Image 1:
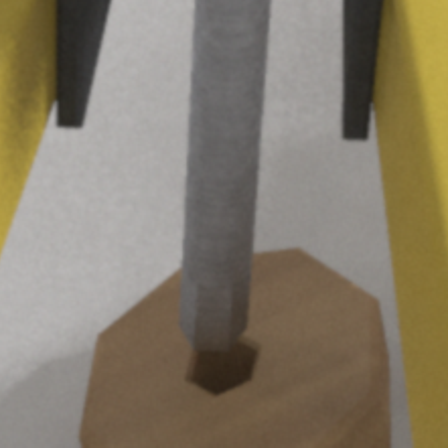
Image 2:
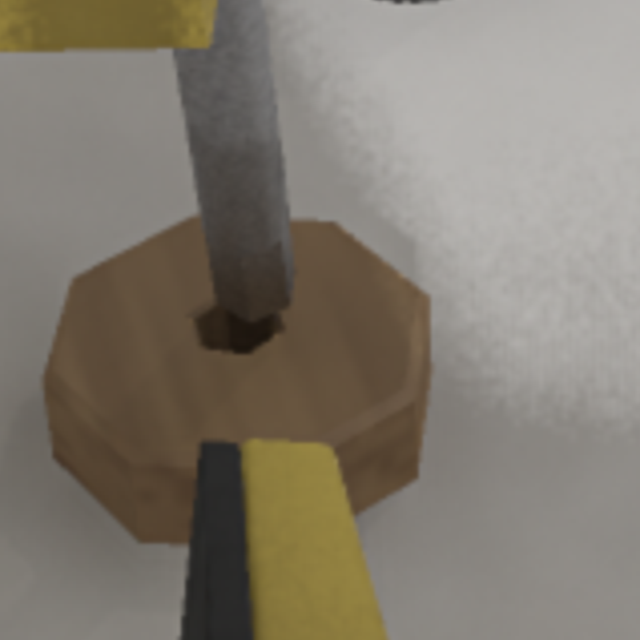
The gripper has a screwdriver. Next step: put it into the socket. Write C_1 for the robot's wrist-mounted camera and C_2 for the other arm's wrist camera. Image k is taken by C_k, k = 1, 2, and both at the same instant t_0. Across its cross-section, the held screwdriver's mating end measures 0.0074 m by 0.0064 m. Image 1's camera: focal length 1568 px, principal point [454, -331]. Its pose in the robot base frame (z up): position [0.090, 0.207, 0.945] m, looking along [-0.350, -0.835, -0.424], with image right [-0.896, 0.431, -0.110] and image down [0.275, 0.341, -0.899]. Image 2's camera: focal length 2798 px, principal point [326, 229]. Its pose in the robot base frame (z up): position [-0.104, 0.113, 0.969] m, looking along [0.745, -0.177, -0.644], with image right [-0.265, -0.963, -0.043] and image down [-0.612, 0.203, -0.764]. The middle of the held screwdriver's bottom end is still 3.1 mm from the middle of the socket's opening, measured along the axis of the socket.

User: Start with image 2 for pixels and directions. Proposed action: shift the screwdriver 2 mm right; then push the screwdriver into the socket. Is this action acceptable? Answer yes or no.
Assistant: No. That move goes the wrong way. Swing the screwdriver's top 2° right and 12° to the far side, pivoting on its tip. Turn it 22° counterclockwise, as seen from its top. Shift the screwdriver 2 mm left. Then push it straight in.
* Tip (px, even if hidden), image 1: [212, 329]
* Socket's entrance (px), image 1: [223, 362]
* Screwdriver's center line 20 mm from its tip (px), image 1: [221, 188]
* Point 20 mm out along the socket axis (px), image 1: [190, 225]
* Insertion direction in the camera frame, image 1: [0.11, 0.90, 0.42]
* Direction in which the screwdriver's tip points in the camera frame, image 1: [-0.11, 0.91, 0.41]
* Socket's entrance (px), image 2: [236, 322]
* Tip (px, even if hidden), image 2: [256, 290]
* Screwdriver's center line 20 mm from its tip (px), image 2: [235, 144]
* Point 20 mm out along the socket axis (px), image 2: [220, 140]
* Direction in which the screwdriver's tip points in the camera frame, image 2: [0.07, 0.61, 0.79]
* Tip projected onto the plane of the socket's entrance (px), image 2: [258, 317]
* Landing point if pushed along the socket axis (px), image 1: [217, 349]
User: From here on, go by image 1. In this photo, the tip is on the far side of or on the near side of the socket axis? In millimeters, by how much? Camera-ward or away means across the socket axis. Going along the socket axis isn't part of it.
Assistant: 2 mm to the far side
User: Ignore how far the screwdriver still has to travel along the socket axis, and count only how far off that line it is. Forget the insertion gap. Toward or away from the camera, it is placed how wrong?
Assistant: Too far away from the camera
